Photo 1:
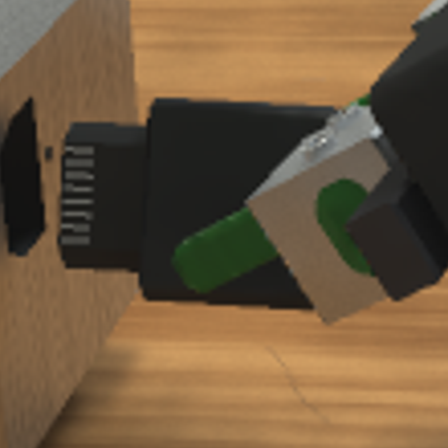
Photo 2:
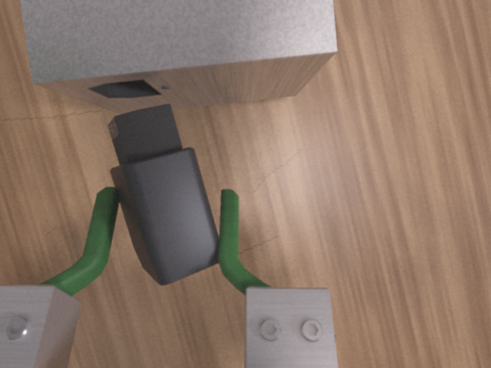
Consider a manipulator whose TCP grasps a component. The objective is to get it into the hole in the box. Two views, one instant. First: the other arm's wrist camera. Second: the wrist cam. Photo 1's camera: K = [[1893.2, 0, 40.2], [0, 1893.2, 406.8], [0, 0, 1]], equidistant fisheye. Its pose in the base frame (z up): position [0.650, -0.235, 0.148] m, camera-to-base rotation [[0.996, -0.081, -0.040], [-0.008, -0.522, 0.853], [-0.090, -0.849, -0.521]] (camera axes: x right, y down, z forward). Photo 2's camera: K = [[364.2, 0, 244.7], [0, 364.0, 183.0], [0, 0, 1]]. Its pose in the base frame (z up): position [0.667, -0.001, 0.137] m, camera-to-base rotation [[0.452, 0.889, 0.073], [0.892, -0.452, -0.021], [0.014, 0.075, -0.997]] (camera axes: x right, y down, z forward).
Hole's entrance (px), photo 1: (22, 184)
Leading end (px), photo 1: (68, 194)
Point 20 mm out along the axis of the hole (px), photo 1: (174, 195)
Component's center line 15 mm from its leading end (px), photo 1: (187, 201)
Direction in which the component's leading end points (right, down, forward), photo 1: [-0.98, -0.07, 0.19]
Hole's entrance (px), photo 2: (126, 90)
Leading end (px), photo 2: (136, 115)
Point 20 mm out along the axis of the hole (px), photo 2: (137, 175)
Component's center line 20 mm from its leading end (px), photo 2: (159, 194)
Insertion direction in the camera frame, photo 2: [-0.11, -0.99, -0.08]
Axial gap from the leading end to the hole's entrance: 5.7 mm
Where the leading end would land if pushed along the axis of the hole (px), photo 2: (132, 91)
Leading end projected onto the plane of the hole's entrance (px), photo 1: (26, 191)
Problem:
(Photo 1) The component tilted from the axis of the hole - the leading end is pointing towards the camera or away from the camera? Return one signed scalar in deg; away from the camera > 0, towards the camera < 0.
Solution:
-9
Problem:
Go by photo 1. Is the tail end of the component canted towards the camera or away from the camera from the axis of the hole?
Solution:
Away
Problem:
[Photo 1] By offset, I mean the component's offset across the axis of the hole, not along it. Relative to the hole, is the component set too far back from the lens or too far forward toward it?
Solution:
Too far back from the lens, 1.7 mm.
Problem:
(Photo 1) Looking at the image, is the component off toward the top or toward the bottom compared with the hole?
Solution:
It's off toward the bottom of the image.
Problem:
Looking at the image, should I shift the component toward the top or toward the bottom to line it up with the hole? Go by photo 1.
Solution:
Shift it toward the top of the image.
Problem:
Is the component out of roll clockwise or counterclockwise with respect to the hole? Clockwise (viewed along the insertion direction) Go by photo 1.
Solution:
Clockwise
